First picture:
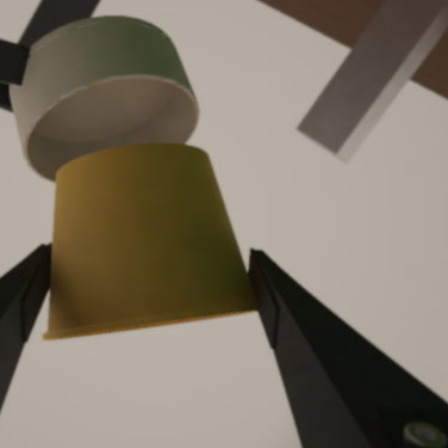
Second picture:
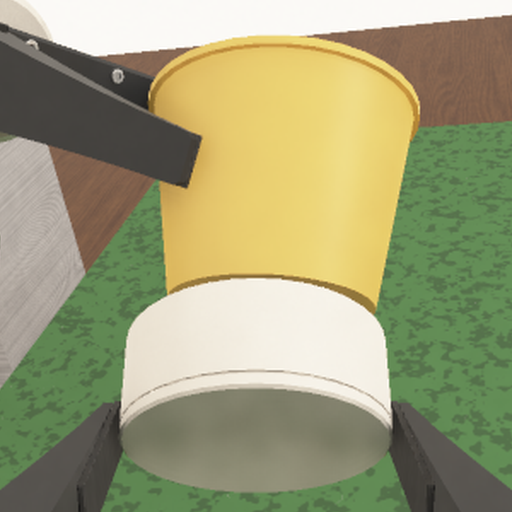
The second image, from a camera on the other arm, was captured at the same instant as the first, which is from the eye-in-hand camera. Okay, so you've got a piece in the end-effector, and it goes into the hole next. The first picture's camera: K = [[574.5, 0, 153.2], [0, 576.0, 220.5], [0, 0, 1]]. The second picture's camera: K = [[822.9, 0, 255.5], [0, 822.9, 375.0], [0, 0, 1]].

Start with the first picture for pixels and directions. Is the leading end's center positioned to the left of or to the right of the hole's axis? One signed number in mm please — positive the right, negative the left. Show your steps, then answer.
Leading end at [133, 169], hole at [113, 138]
Gap along the axis ≈ 12.5 mm
Pushed straight in, it lands at [123, 139]
Its miss has a component of 8.7 px to the right
Scale that way ≈ 2.94 px/mm
Offset = 8.7 / 2.94 = 3.0 mm
Answer: 3.0
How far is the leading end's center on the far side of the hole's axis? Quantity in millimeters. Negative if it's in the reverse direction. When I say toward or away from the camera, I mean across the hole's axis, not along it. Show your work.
The first picture: leading end at [133, 169], hole at [113, 138]
The second picture: leading end at [271, 306], hole at [256, 349]
Let g be the gap along the axis, d the offset away from the first picture's camera, and s the offset to the right in the first picture
s ≈ 2.9 mm
In the first picture it looks 11.7 mm out along the axis: 0.83 g + 0.56 d - 0.01 s = 11.7
In the second picture it looks 3.7 mm across the axis (right is positive): 0.76 d + 0.65 s = 3.7
Solving: g = 12.5 mm, d = 2.4 mm
Answer: 2.4
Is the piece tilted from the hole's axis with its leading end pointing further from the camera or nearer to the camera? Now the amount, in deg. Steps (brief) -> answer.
If it were straight, the piece would be seen about 60° from end-on
It's seen about 74° from end-on
Its tail end leans 74 - 60 = 14° further from the camera, so its leading end points nearer to the camera
Answer: nearer, 14°
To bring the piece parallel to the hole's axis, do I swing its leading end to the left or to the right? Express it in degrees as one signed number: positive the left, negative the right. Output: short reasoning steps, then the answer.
Leading end at [133, 169]
50 mm back along its center line: [153, 321]
If it were straight, that would be at [178, 309]
The difference has a component of 27.9 px to the left
At about 3.27 px/mm, that's 27.9 / 3.27 = 8.5 mm
Its tail end leans asin(8.5 / 50) = 10° that way, so its leading end points to the right
Answer: 10
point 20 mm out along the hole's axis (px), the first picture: [129, 188]
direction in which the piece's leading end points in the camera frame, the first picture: [-0.13, -0.97, 0.19]
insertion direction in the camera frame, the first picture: [-0.28, -0.86, 0.42]
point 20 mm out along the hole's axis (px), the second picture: [256, 280]
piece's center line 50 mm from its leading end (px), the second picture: [283, 120]
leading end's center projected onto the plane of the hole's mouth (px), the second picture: [271, 351]
